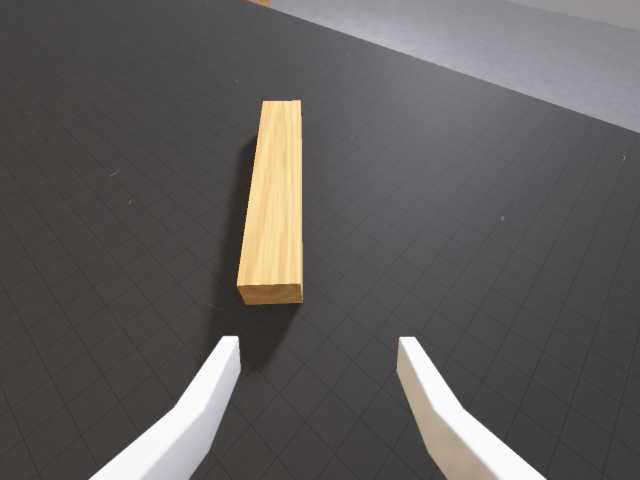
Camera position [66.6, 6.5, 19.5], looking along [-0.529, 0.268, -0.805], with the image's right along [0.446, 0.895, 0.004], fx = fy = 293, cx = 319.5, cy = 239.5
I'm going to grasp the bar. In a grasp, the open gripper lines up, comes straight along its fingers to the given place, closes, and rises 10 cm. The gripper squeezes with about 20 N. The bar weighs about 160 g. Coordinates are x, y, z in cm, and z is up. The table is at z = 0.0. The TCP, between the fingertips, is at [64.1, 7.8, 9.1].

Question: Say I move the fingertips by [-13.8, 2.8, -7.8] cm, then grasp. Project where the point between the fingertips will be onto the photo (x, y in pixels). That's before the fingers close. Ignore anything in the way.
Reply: [274, 210]

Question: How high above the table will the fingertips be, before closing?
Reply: 1.3 cm

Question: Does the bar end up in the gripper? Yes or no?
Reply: Yes
